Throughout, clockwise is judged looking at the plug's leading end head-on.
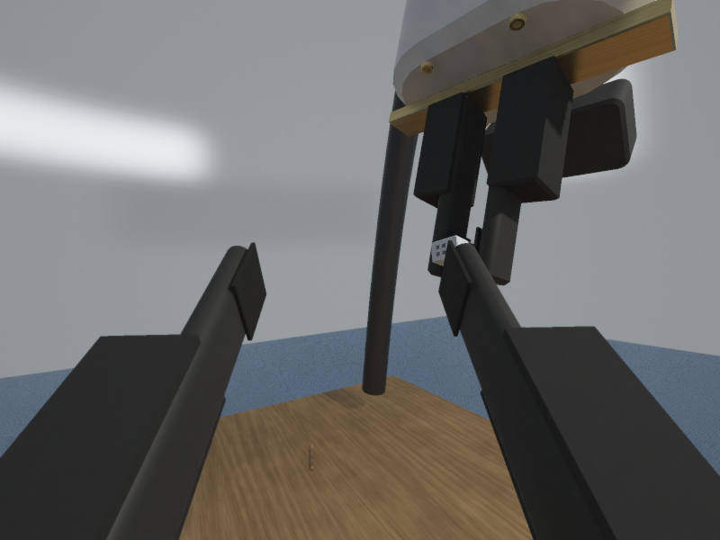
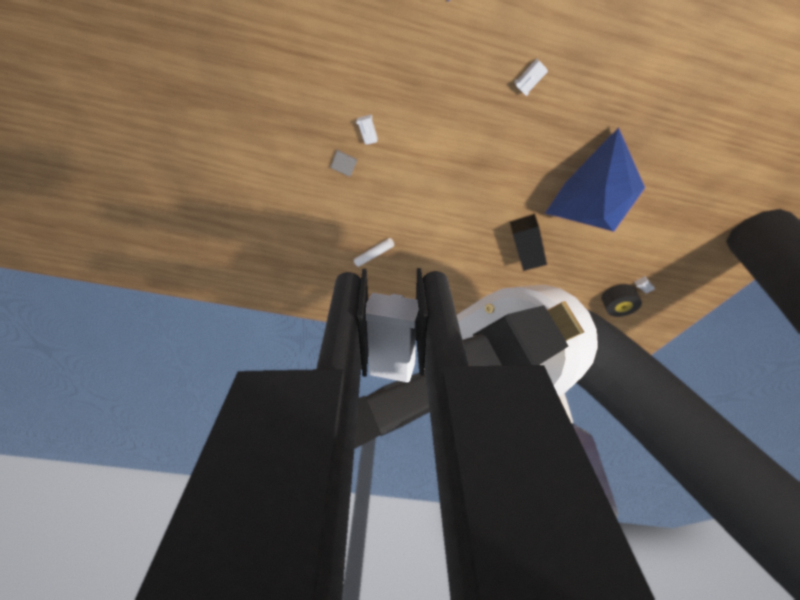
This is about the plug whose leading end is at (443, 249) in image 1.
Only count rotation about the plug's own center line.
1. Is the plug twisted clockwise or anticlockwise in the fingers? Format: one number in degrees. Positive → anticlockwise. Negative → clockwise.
15
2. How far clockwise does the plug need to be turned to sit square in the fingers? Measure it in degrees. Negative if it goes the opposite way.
15
